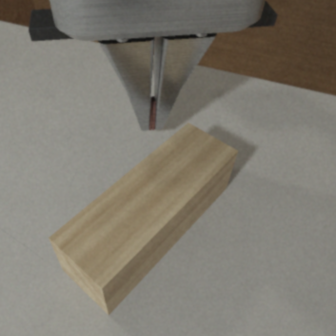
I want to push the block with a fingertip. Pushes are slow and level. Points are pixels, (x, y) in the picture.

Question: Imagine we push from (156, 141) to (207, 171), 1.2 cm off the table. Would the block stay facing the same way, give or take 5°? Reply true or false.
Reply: false
